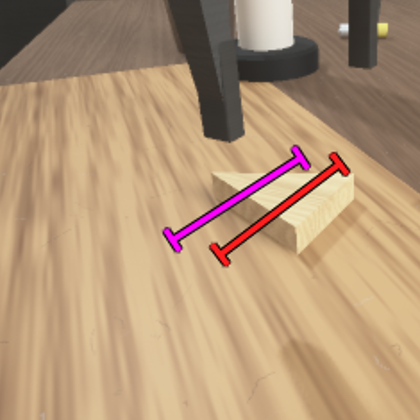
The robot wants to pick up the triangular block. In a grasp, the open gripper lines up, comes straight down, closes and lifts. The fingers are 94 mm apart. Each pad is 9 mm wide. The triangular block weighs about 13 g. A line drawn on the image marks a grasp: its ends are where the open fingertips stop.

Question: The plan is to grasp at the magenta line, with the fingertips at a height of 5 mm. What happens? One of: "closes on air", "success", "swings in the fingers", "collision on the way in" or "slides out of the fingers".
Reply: success
